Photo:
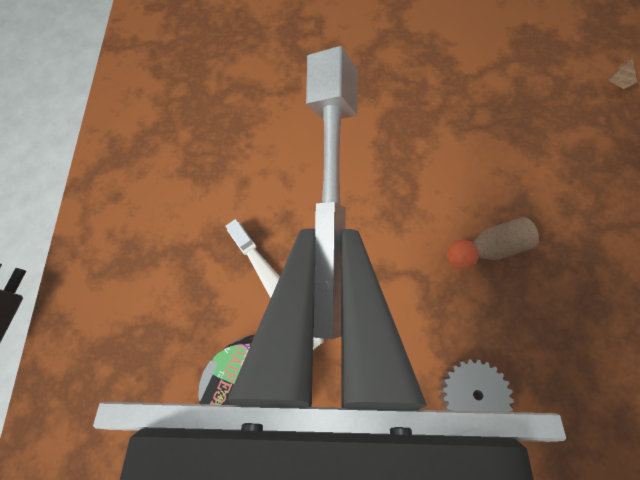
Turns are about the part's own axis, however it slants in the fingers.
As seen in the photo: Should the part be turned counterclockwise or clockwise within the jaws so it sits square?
Clockwise
